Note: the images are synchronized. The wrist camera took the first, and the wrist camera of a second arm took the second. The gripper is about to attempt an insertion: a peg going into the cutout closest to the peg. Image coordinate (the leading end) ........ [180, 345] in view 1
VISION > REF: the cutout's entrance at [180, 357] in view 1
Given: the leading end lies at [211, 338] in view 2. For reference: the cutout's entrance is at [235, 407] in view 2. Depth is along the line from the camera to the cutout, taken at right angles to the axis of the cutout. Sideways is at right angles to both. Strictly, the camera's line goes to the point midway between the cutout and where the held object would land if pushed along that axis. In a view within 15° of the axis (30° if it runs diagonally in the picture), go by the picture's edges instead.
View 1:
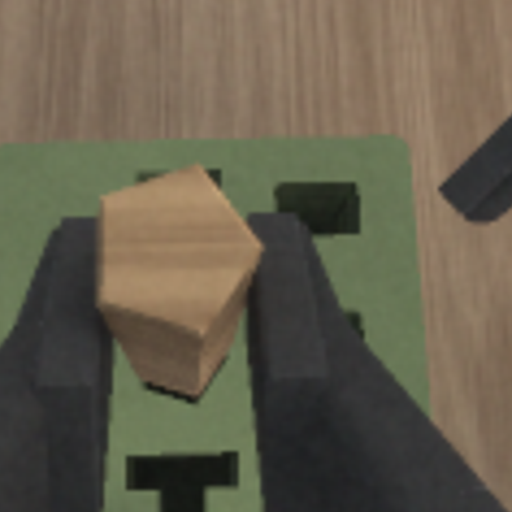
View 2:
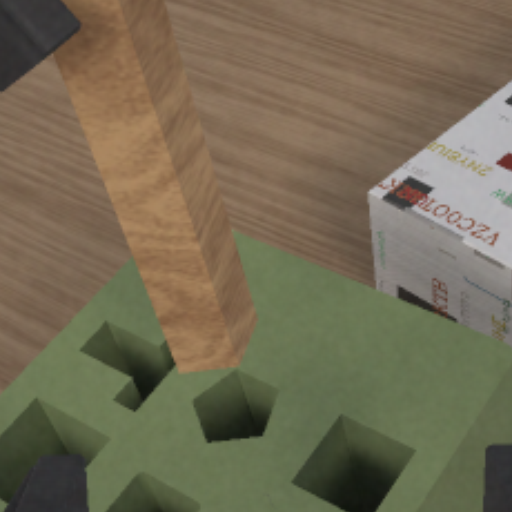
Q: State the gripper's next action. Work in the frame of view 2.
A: It's lined up and straight, so push it straight in.
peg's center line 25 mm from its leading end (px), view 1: [179, 330]
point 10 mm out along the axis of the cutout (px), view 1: [180, 352]
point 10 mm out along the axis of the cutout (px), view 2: [224, 375]
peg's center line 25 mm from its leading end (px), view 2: [177, 241]
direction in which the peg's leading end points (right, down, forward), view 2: [0.12, 0.69, 0.72]
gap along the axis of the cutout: 21 mm
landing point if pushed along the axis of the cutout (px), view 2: [235, 407]
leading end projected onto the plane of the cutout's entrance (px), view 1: [180, 356]
